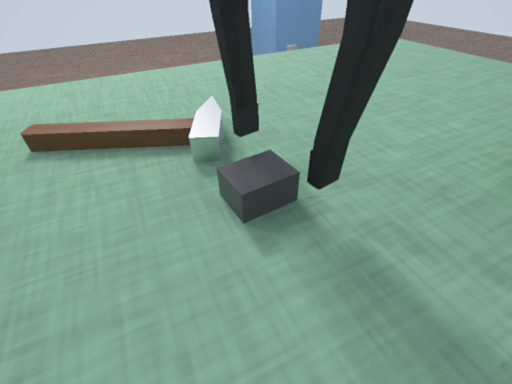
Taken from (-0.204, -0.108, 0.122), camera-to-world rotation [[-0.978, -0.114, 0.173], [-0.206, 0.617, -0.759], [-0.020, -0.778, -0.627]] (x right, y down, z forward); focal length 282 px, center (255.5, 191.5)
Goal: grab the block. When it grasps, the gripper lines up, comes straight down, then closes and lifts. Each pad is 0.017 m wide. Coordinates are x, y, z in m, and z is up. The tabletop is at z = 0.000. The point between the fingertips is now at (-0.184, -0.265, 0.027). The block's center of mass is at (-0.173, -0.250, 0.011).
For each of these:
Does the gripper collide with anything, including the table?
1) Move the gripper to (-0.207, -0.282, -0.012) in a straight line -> Yes
